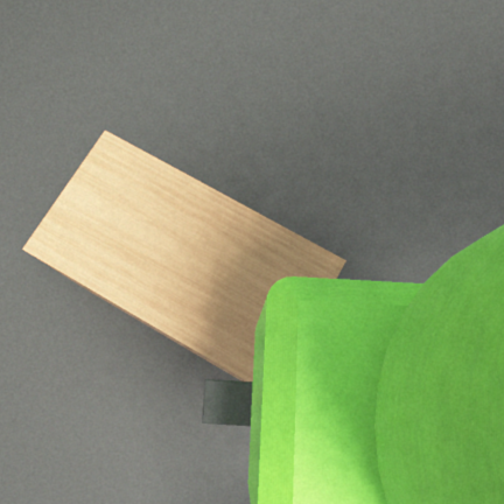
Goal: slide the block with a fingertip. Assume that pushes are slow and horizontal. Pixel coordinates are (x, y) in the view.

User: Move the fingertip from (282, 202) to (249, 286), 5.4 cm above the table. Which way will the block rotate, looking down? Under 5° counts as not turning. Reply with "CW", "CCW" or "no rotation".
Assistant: CW
